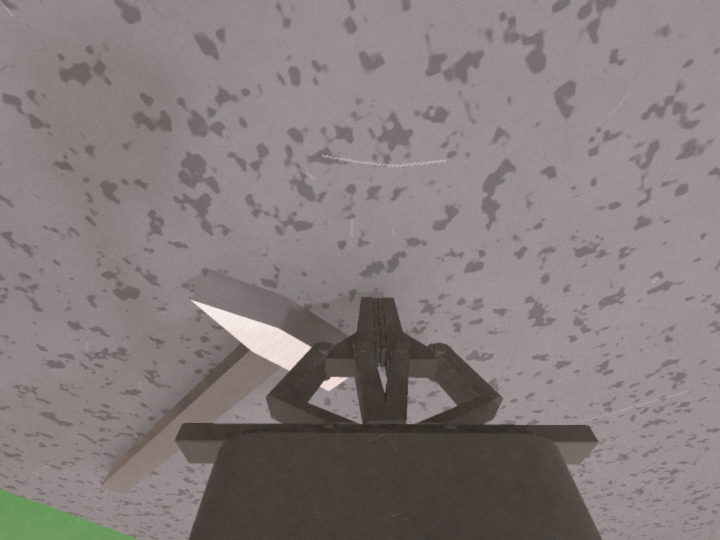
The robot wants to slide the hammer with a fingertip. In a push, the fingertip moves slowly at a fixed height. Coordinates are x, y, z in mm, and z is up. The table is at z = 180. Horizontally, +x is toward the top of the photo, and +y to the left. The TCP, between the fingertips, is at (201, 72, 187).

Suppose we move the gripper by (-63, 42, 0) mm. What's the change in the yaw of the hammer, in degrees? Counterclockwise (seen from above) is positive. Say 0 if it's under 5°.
-43

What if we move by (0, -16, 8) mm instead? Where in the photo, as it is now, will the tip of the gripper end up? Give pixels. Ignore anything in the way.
(412, 317)

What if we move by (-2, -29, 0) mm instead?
(437, 309)

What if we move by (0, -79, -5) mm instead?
(538, 299)

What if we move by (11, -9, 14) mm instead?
(401, 309)

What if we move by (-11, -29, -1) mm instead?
(435, 320)
